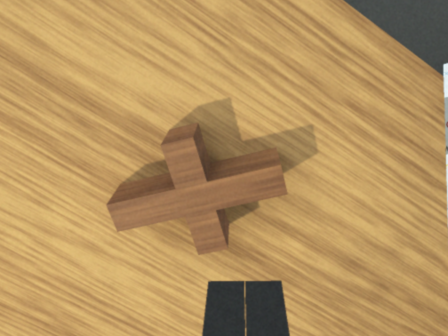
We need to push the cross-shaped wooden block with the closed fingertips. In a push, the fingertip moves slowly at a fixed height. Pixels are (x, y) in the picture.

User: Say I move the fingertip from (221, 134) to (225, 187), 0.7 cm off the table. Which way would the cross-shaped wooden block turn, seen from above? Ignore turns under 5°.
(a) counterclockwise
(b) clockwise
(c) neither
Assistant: b
